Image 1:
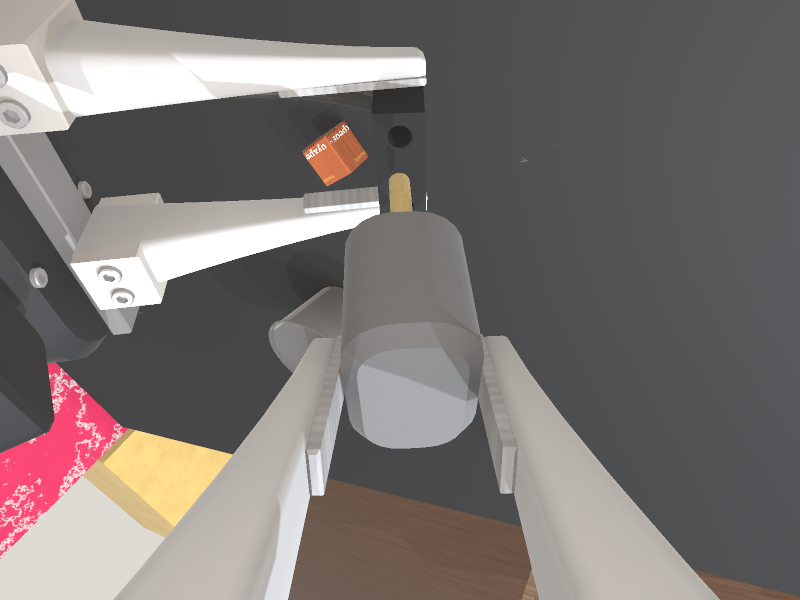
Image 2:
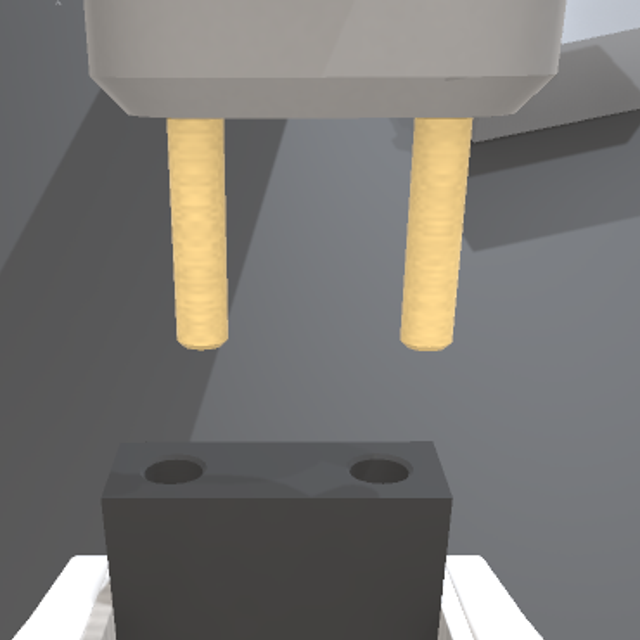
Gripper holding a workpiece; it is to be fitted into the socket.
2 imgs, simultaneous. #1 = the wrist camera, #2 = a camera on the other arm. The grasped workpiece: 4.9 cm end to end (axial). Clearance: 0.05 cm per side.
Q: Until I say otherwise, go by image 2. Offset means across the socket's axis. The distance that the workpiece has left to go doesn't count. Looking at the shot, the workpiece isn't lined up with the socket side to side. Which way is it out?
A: Right
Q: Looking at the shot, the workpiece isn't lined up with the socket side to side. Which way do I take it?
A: Left
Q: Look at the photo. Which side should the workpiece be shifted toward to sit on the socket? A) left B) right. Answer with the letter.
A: A
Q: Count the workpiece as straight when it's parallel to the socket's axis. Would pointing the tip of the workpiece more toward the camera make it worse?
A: Yes
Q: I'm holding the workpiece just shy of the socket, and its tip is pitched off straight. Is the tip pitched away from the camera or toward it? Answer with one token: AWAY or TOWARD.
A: TOWARD
